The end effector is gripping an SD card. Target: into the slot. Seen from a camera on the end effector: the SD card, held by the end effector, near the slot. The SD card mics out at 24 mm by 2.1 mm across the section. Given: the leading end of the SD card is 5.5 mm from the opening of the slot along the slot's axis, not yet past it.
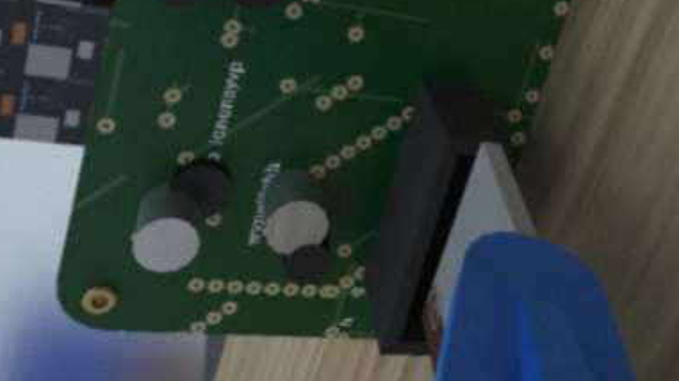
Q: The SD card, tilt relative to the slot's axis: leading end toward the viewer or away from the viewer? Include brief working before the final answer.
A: If it were straight, the SD card would be seen about 41° from end-on
It's seen about 44° from end-on
Its back end leans 44 - 41 = 3° away from the viewer, so its leading end points toward the viewer
=> Toward
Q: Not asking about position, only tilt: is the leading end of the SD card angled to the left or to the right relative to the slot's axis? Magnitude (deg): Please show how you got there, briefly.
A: Leading end at (459, 231)
10 mm back along its center line: (479, 302)
If it were straight, that would be at (485, 296)
The difference has a component of 7.7 px to the left
At about 10.12 px/mm, that's 7.7 / 10.12 = 0.8 mm
Its back end leans asin(0.8 / 10) = 5° that way, so its leading end points to the right
=> Right, 5 degrees
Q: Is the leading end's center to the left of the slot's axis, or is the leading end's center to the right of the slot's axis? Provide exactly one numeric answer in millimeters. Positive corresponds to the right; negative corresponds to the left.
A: 2.4
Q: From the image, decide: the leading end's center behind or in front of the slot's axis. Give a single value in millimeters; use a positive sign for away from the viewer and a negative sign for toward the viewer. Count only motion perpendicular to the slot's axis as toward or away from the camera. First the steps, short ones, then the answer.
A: Leading end at (459, 231), slot at (445, 251)
Gap along the axis ≈ 5.5 mm
Pushed straight in, it lands at (447, 201)
Its miss has a component of 44.7 px toward the viewer
Scale that way ≈ 6.81 px/mm
Offset = 44.7 / 6.81 = 6.6 mm
=> -6.6
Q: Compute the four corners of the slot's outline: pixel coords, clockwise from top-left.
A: (458, 153), (493, 157), (432, 343), (398, 342)
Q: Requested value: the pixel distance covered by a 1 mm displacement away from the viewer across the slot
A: 6.7
